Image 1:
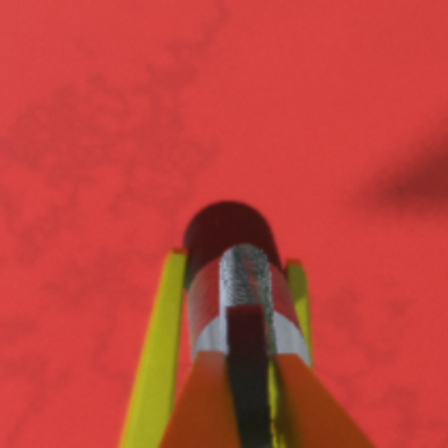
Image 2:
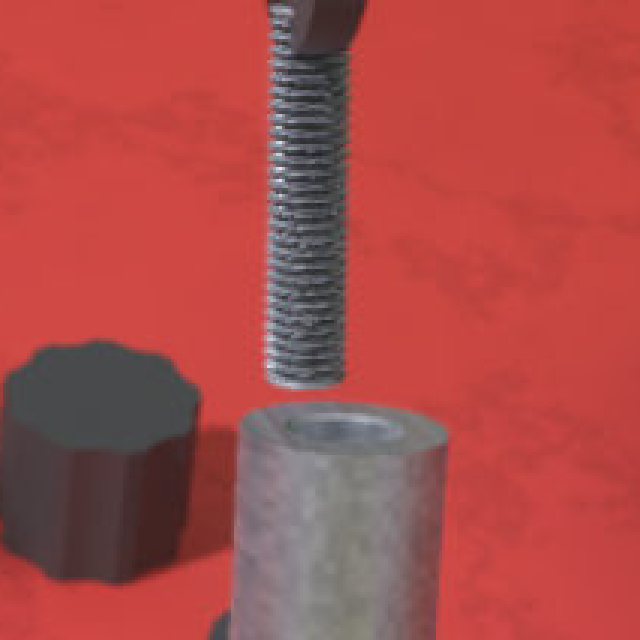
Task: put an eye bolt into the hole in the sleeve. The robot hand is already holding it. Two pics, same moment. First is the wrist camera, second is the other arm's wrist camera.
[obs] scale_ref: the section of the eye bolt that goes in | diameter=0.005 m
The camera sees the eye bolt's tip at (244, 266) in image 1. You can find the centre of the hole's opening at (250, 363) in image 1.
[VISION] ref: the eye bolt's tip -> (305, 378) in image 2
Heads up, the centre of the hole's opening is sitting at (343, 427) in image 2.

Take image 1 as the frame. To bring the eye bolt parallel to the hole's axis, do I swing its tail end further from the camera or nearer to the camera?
nearer
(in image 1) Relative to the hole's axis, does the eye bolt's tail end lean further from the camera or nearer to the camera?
further
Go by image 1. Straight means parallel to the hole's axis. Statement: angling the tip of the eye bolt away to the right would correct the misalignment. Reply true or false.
false
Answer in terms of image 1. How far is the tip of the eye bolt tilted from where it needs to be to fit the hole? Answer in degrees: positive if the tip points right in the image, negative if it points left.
+3°
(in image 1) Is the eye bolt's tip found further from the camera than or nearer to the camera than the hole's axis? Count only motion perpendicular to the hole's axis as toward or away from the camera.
nearer
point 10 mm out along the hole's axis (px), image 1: (258, 404)
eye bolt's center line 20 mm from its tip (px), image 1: (249, 361)
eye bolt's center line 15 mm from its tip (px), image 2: (309, 137)
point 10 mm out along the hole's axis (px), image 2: (352, 252)
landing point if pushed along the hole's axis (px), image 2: (305, 383)
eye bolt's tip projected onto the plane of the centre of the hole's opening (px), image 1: (244, 265)
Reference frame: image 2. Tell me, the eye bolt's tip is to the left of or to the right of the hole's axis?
left
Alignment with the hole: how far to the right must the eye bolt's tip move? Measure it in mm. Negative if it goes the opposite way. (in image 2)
2.4
